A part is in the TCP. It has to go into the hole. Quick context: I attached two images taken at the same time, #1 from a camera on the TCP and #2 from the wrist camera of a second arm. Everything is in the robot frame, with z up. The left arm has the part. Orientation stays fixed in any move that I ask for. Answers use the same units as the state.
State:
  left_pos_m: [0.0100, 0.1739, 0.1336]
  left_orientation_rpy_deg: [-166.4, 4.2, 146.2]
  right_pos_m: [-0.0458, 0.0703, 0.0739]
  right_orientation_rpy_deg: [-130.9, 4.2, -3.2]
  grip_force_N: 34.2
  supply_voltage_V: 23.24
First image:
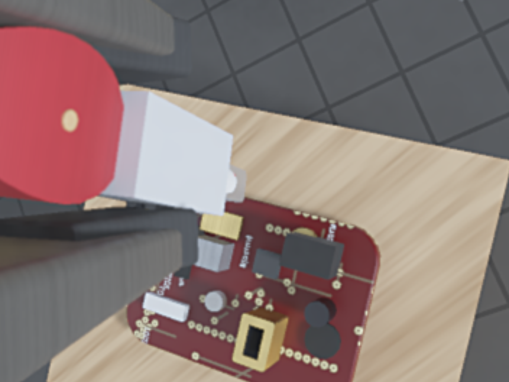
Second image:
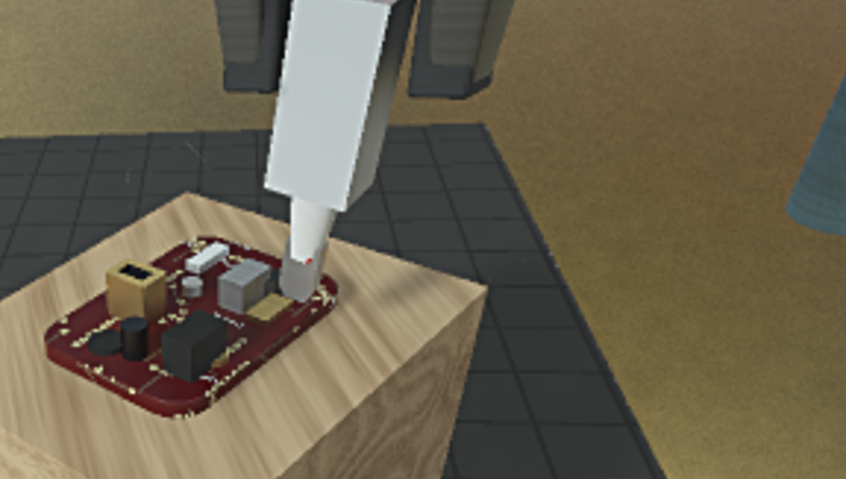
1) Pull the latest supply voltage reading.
23.24 V
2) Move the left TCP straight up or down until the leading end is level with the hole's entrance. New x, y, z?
[0.0100, 0.1739, 0.1333]
